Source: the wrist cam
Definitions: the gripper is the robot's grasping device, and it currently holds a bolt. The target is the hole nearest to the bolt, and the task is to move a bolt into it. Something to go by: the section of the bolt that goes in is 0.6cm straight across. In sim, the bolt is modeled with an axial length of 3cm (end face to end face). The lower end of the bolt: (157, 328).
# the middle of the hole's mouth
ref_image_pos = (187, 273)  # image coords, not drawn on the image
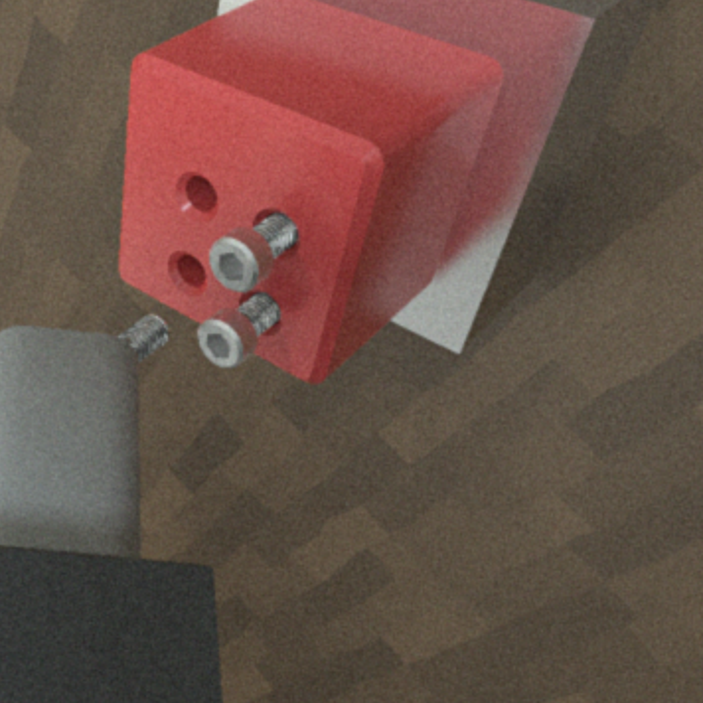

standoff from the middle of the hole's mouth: 12 mm
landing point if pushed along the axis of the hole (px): (199, 297)
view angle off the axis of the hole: 47.8 deg
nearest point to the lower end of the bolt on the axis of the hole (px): (143, 304)
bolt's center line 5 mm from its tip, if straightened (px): (138, 341)
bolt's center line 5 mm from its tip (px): (138, 341)
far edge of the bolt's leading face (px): (148, 334)
